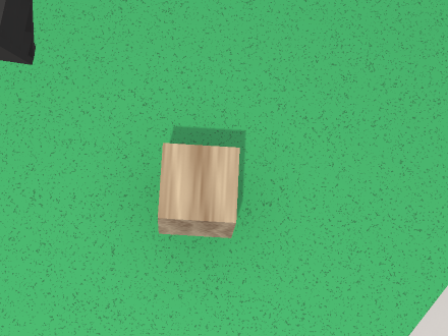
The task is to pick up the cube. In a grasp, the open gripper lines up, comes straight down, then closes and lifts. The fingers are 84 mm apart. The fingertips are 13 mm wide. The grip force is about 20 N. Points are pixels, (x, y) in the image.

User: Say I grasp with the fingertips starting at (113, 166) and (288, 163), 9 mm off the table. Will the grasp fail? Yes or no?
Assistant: No
